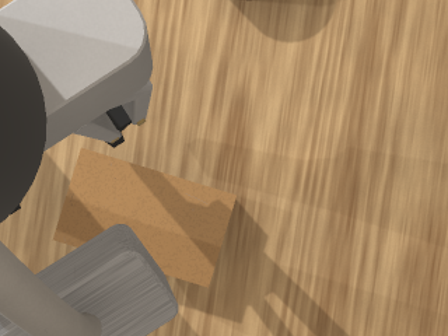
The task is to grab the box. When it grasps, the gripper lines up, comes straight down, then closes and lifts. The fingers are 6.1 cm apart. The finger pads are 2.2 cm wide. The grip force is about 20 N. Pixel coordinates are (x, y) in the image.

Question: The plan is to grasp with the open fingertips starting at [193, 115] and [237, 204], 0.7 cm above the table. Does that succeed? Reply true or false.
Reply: false
